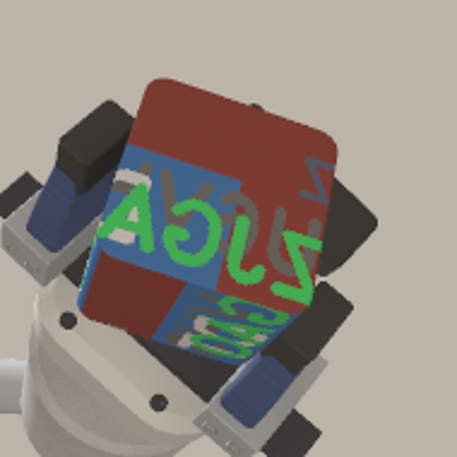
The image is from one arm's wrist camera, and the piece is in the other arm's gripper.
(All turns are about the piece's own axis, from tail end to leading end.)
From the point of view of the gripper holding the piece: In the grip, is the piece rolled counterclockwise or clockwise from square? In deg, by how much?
26 degrees clockwise

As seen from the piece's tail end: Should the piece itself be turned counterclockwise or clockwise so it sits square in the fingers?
Counterclockwise

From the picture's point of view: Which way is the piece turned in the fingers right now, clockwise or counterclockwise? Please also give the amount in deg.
26 degrees counterclockwise

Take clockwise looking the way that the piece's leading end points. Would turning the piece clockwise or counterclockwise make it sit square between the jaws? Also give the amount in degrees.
26 degrees counterclockwise
